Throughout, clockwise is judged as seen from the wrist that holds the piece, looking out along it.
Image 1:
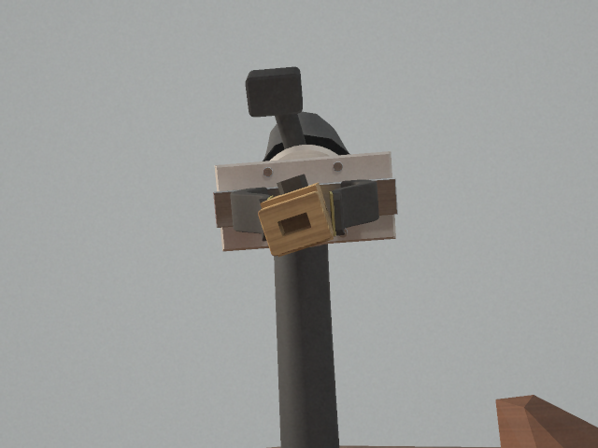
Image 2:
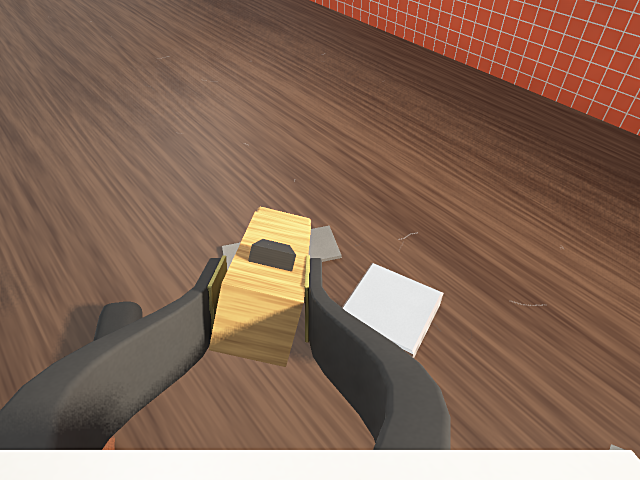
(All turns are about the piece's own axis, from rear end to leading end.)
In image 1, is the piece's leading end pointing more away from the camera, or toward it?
toward
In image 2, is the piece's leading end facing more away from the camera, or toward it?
away
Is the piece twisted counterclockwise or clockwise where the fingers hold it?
clockwise
